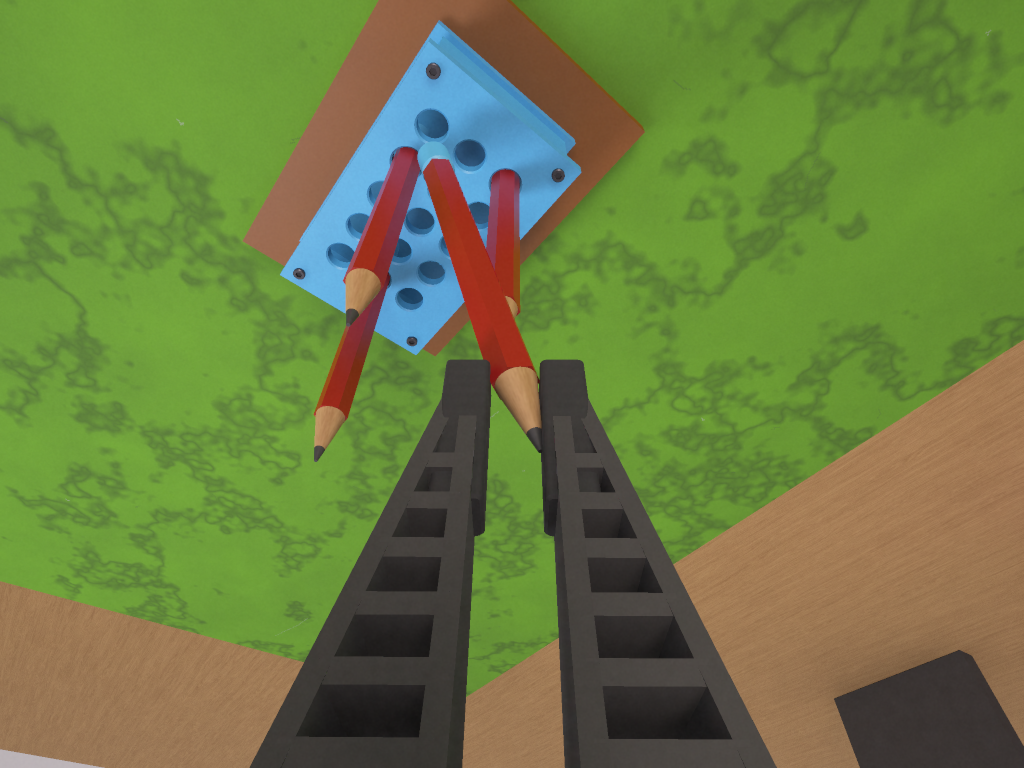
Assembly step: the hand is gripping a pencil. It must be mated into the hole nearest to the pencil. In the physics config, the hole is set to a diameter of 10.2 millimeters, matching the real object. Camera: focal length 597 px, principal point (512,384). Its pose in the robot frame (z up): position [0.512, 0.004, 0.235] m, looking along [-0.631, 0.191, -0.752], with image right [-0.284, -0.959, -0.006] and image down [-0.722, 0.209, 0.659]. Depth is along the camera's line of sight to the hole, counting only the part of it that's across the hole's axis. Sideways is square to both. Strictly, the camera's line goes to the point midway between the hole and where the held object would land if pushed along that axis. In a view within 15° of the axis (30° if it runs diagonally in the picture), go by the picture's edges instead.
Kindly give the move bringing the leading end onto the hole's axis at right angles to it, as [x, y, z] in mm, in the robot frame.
[3.9, 0.3, 0.0]
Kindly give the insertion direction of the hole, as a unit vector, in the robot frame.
[0.00, 0.00, -1.00]
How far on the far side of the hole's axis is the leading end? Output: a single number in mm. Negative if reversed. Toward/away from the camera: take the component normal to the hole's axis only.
2.9
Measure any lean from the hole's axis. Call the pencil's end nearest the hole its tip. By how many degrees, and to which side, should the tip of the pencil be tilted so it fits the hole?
15° to the right
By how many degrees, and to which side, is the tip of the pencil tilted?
15° to the left
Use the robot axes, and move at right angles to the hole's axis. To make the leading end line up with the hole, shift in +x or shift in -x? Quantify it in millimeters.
+x, 3.9 mm
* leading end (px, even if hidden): (432,155)
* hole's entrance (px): (432,127)
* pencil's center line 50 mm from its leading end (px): (464,241)
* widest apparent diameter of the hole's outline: 34 px
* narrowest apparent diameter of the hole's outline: 31 px
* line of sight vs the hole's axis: 19°
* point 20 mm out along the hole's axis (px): (424,150)
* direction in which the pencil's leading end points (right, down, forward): [-0.24, -0.68, 0.69]
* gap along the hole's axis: 14.7 mm
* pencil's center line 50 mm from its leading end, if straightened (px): (410,233)
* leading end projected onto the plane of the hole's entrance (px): (437,138)
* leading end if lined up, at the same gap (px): (427,143)
